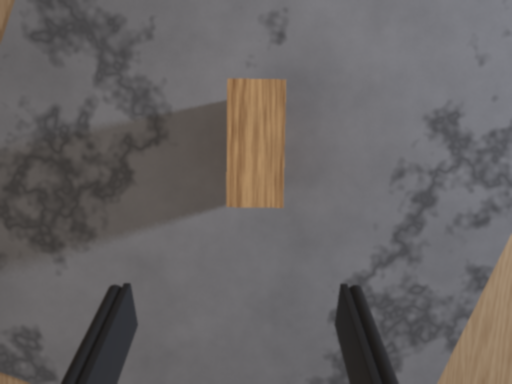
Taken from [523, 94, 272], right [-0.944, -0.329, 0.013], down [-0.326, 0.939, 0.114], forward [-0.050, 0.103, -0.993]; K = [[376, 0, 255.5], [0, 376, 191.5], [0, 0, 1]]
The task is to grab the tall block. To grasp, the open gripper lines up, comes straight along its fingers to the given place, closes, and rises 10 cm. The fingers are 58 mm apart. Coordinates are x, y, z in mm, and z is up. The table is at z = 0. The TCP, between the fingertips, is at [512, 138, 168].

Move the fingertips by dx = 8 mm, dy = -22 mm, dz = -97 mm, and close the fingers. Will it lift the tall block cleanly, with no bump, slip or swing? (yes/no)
yes
